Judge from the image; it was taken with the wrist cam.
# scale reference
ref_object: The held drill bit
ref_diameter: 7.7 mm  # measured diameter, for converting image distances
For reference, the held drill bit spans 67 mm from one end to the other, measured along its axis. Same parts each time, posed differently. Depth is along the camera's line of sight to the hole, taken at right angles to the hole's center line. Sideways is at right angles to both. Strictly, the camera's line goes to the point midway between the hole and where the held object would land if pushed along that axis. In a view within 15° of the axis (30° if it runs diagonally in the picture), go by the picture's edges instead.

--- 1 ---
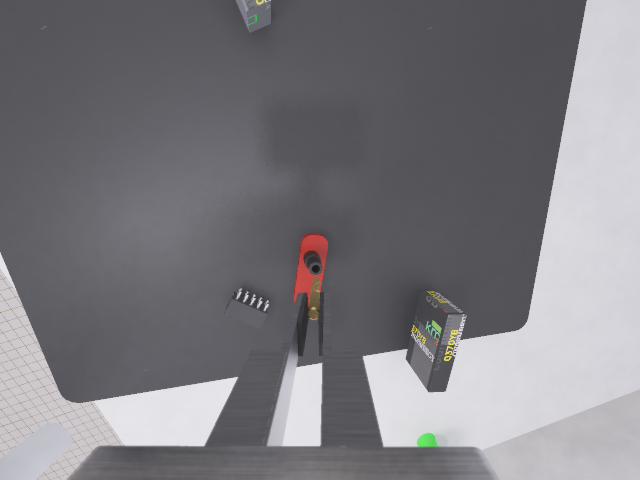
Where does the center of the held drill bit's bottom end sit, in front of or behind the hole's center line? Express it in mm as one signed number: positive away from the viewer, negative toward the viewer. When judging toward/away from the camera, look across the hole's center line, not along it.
-5.8
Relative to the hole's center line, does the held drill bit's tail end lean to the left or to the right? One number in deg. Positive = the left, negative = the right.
7.8
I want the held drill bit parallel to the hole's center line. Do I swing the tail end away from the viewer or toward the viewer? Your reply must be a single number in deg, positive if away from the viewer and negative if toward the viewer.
10.0
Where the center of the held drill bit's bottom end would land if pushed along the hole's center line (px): (310, 264)
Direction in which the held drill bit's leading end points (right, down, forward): [0.03, -0.18, 0.98]

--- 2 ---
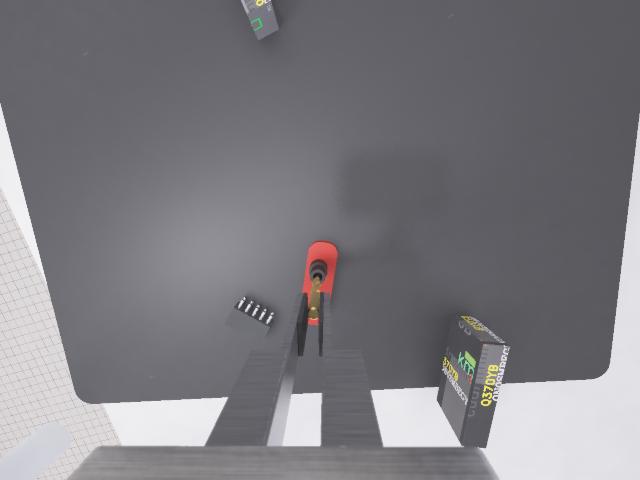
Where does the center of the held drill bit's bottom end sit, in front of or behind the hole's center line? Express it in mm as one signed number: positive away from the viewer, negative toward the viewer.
0.0
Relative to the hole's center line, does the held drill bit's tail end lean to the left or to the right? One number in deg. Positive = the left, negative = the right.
0.0
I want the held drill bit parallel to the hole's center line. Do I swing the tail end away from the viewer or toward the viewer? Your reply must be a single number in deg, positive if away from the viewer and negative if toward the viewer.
0.0
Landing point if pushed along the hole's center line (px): (317, 277)
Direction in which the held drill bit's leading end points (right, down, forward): [0.03, -0.18, 0.98]

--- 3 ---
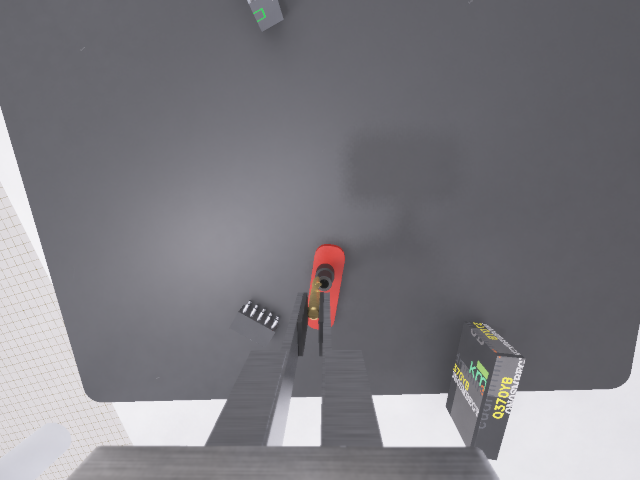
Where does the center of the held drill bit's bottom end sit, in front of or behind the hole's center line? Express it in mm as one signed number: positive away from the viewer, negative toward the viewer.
-2.4
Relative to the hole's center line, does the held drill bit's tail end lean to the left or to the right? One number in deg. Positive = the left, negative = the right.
-1.3
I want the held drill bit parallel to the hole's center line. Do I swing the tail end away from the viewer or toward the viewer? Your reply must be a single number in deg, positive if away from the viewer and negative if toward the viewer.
2.4
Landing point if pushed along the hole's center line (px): (317, 280)
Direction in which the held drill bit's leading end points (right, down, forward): [0.03, -0.18, 0.98]

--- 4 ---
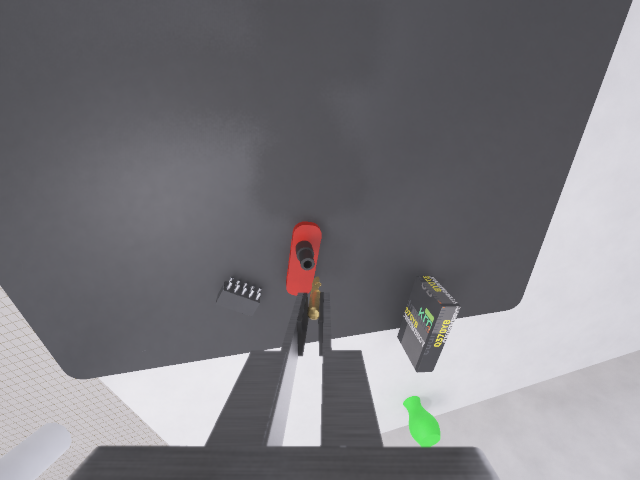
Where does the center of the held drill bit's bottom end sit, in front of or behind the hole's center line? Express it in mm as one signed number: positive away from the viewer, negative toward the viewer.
-1.0
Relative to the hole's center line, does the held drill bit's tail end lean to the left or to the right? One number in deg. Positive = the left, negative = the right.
6.5
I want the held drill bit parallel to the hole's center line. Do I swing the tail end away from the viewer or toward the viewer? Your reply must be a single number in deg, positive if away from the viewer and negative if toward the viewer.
19.6
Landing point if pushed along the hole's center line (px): (312, 262)
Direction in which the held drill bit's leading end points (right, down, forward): [0.03, -0.18, 0.98]

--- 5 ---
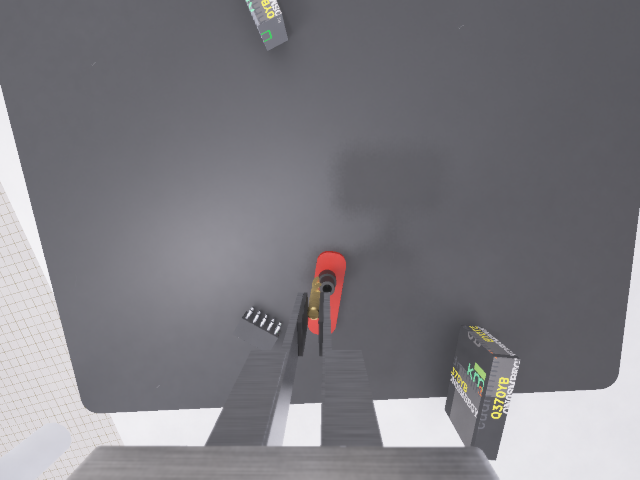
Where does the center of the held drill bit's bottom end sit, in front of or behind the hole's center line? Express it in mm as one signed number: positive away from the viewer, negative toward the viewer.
-9.5
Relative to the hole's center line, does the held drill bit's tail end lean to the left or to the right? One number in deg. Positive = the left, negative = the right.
0.0
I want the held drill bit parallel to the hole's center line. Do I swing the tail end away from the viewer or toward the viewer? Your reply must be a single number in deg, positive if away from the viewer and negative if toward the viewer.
0.0
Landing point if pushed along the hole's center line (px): (317, 277)
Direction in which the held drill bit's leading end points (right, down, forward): [0.03, -0.18, 0.98]
